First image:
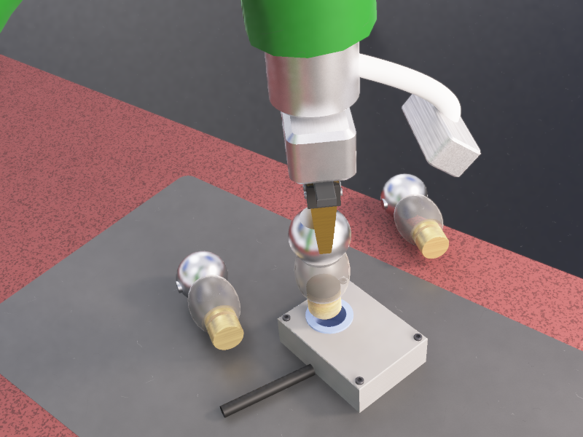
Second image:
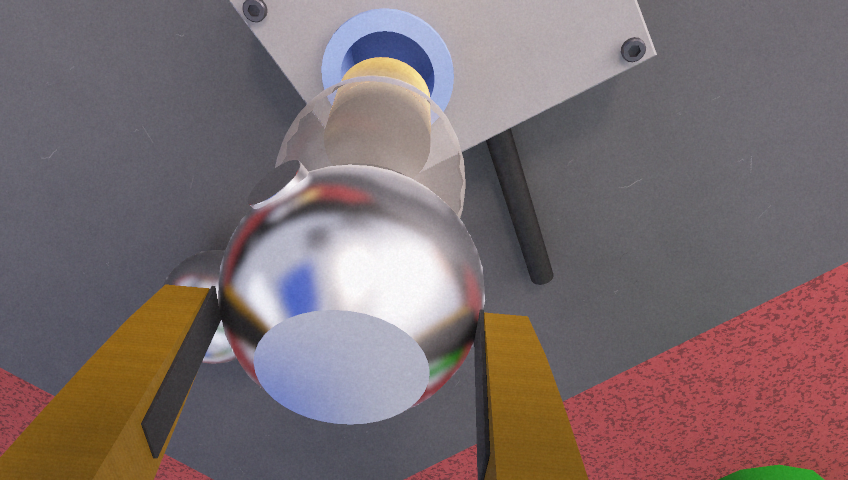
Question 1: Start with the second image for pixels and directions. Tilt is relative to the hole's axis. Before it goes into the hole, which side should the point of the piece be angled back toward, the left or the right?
It should be angled back toward the right.

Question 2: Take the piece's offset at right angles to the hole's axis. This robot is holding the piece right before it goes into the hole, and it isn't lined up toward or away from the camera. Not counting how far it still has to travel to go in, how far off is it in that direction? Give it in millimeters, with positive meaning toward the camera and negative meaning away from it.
-3.3 mm

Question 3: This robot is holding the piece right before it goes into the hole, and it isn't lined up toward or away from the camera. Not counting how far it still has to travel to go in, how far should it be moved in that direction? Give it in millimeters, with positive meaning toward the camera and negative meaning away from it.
+3.3 mm

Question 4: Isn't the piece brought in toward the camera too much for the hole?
No
